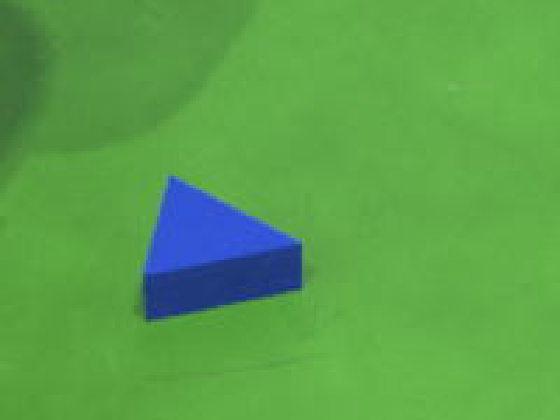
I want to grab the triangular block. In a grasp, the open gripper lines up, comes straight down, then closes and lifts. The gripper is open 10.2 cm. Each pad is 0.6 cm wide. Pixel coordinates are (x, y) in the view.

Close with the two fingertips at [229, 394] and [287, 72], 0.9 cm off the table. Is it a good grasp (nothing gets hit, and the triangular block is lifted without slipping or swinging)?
Yes.
